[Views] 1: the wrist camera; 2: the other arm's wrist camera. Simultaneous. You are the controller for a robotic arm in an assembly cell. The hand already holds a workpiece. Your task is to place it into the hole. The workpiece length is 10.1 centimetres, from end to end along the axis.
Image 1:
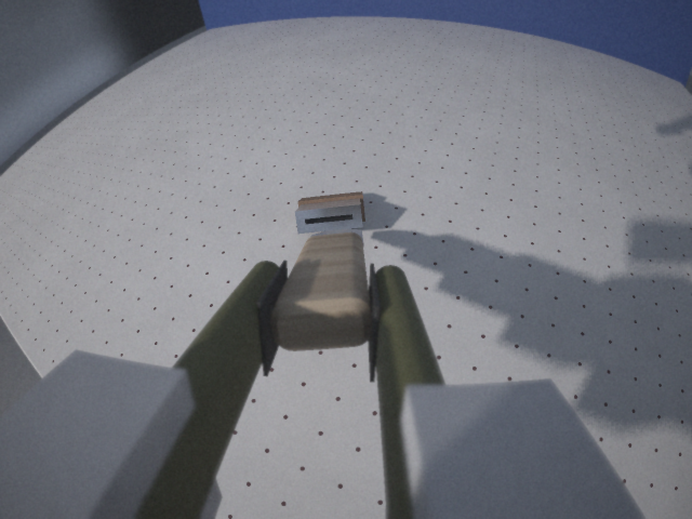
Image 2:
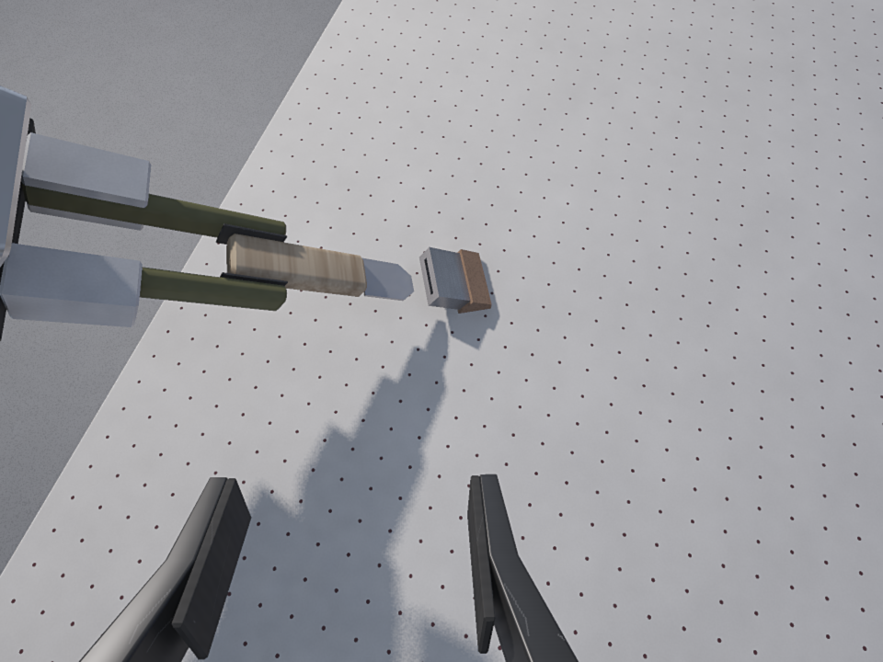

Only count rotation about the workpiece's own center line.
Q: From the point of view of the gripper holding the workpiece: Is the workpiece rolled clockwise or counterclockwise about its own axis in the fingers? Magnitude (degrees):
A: Counterclockwise, 8°
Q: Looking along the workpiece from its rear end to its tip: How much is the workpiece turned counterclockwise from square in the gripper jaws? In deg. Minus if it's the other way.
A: 8
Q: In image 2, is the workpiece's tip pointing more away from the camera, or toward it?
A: Away
